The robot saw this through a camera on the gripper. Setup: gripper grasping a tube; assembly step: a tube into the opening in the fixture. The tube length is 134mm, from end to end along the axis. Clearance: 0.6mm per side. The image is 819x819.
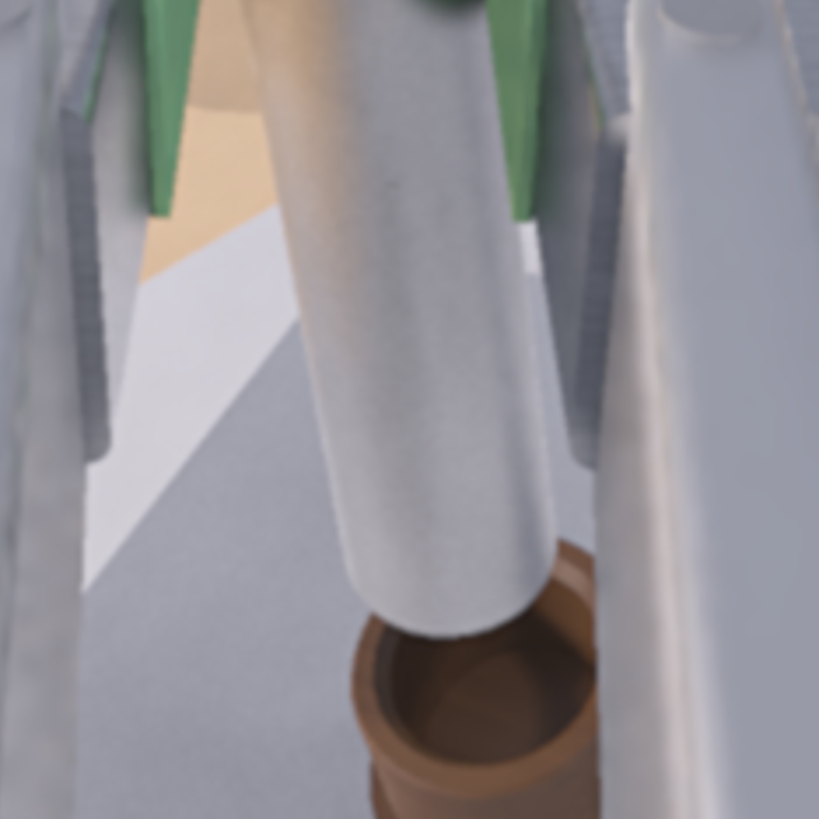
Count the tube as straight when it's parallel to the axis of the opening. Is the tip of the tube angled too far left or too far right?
Too far left
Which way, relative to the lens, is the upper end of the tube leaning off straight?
Toward the lens
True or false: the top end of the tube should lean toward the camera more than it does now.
False
